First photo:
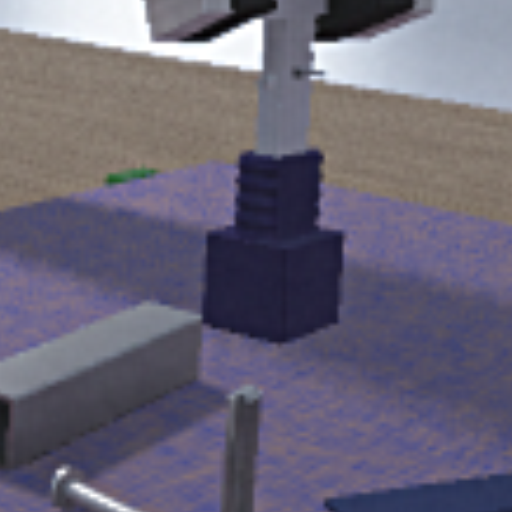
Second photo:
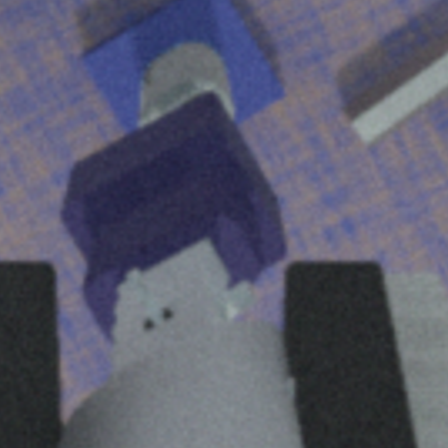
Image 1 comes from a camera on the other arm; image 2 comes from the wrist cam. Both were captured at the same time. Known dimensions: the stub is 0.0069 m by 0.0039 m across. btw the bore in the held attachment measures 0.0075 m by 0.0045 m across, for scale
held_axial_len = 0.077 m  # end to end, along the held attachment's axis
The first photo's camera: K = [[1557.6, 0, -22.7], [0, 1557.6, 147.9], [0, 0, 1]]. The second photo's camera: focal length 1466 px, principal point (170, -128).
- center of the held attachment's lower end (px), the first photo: (270, 324)
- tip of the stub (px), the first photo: (245, 389)
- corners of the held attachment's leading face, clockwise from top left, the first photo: (198, 324), (259, 304), (340, 323), (281, 345)
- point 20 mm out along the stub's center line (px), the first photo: (254, 272)
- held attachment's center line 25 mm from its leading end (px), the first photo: (280, 170)
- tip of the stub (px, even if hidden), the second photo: (189, 183)
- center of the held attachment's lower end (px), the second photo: (174, 185)
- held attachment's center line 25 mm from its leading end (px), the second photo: (173, 270)
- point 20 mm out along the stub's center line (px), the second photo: (192, 235)
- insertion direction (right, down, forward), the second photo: [0.00, -0.05, 1.00]
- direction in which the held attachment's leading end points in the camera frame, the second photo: [0.01, -0.10, 1.00]
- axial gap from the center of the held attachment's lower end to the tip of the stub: 12.1 mm
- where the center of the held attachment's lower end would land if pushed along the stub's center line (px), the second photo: (174, 157)
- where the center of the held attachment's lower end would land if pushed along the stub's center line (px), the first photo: (264, 395)
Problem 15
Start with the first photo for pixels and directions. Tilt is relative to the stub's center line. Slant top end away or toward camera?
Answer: toward
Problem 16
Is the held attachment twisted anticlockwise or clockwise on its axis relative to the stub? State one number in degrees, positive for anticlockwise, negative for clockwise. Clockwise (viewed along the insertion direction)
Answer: -2
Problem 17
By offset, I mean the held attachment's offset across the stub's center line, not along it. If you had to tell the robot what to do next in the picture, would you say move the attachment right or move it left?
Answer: I'd say move it left.
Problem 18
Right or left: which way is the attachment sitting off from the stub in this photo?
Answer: right
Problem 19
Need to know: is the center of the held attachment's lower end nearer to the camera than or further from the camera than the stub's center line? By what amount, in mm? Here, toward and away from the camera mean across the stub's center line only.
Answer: nearer, 1.8 mm
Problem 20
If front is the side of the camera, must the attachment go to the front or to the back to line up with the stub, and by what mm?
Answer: To the back, 1.8 mm.
